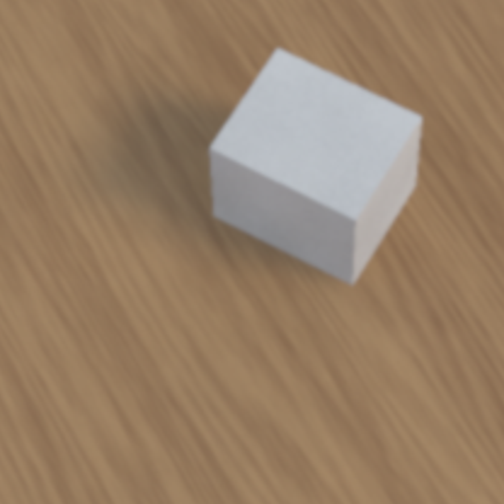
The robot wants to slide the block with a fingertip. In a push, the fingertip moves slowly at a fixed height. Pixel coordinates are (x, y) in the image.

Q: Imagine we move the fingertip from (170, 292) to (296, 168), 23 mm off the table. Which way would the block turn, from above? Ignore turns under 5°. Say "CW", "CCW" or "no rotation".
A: no rotation
